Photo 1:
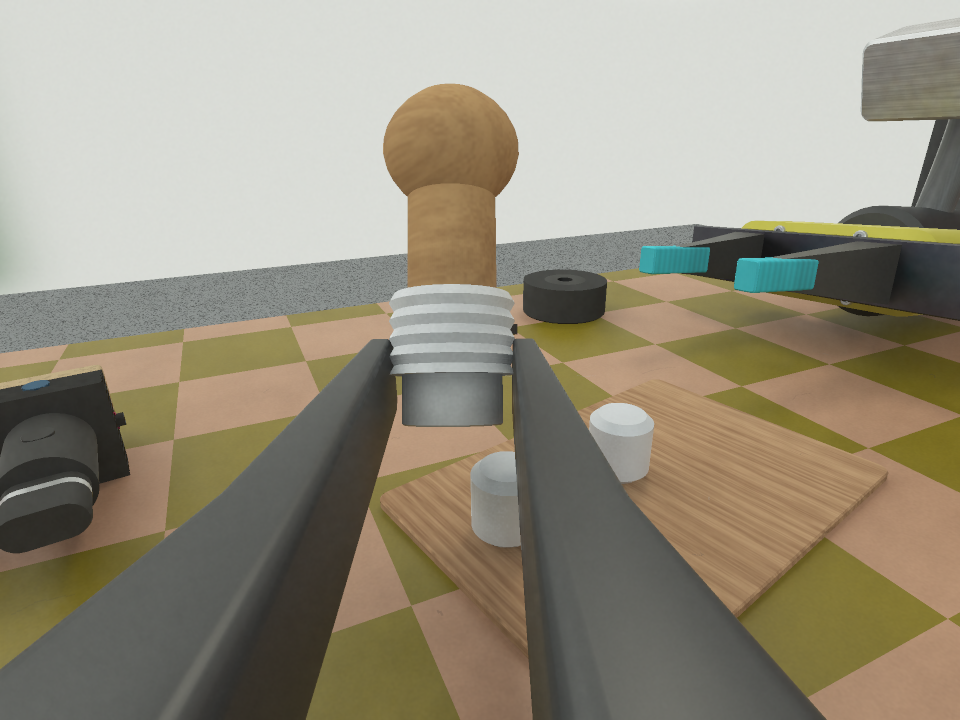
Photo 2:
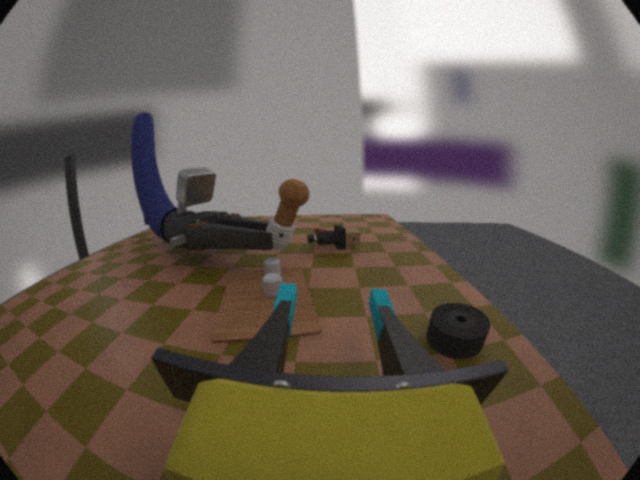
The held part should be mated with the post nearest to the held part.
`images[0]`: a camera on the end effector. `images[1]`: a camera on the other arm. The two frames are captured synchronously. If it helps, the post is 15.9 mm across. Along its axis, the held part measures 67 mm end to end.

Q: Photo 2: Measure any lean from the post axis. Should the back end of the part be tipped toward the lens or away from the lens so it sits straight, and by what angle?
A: Away from the lens, 17°

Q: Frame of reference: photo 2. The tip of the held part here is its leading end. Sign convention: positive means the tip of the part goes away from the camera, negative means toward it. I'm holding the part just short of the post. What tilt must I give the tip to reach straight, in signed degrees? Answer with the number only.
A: -17

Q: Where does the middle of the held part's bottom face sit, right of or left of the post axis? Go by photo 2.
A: Right

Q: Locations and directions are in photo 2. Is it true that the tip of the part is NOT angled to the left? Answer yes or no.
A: no

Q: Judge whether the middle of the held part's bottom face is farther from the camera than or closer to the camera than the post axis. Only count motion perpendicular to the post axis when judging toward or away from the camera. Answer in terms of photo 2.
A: Farther

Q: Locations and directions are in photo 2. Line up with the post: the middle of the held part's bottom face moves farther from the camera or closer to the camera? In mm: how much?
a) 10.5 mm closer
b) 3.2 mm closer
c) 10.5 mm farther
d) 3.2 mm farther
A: a

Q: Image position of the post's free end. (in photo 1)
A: x=507, y=466

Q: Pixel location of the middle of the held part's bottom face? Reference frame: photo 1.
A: x=452, y=424

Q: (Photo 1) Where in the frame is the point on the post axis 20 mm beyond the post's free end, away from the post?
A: x=507, y=381

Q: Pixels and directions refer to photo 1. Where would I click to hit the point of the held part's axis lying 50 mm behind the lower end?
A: x=451, y=184

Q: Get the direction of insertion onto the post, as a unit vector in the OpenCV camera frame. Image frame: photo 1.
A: [0.01, 0.92, 0.39]

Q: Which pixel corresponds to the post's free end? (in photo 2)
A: x=271, y=259

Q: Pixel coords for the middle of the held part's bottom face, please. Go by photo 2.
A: x=275, y=244

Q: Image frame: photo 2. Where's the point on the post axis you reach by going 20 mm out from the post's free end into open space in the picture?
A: x=269, y=239

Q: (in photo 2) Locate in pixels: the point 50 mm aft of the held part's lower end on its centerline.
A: x=291, y=199

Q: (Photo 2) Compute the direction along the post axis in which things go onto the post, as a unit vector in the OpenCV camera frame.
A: [0.02, 0.96, 0.28]

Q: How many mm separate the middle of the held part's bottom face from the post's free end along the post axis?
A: 11.8 mm

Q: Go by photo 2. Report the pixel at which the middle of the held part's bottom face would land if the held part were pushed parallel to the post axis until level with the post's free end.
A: x=275, y=255

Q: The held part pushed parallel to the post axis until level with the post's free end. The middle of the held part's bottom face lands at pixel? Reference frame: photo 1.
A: x=454, y=473

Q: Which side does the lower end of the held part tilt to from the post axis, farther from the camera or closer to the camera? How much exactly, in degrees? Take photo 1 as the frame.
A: Closer, 27 deg

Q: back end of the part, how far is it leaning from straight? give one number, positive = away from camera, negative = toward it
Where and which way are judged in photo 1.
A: +27°
